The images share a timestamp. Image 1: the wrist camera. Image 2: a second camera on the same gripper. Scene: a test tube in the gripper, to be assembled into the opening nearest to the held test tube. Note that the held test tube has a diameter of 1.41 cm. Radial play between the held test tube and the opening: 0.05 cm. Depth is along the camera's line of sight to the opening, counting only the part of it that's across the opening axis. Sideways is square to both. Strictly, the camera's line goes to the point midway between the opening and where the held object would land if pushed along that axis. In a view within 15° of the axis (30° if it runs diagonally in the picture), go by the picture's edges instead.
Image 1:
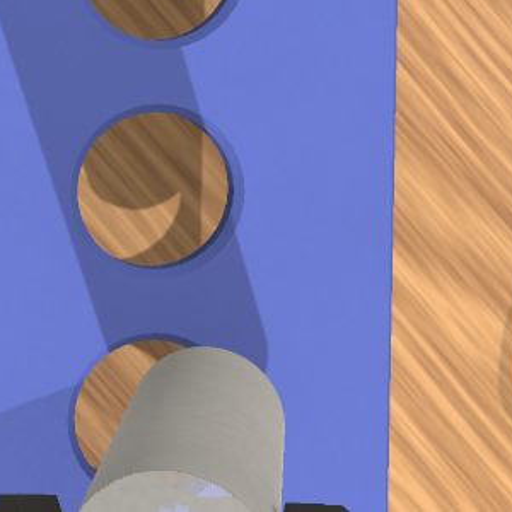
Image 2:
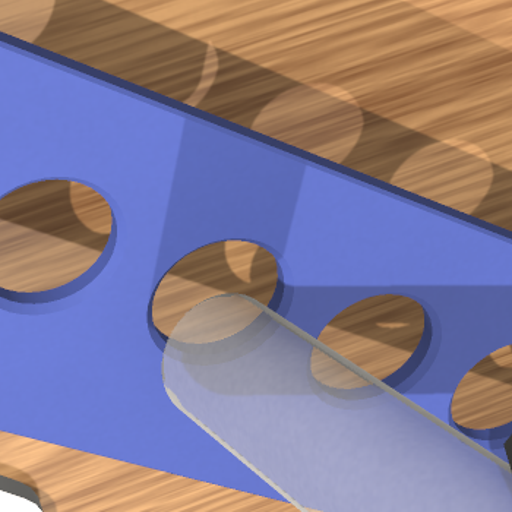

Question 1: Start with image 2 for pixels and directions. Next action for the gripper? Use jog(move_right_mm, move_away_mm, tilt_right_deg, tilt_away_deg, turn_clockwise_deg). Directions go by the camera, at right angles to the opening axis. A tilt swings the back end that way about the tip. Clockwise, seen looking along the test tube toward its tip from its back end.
jog(3.0, -3.1, -15, 9, 0)
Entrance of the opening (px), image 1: (154, 419)
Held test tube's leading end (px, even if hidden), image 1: (207, 419)
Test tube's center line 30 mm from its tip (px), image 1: (187, 497)
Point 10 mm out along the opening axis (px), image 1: (180, 446)
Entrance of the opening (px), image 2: (221, 303)
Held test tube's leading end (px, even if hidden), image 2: (216, 353)
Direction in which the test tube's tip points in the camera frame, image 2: [-0.45, -0.23, 0.86]
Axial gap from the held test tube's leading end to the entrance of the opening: 3 mm
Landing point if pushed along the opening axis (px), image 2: (207, 335)
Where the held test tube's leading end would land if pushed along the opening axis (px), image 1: (198, 412)
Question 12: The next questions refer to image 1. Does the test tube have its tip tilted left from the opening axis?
No
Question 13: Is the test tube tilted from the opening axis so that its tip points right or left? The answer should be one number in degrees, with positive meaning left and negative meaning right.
-17.8
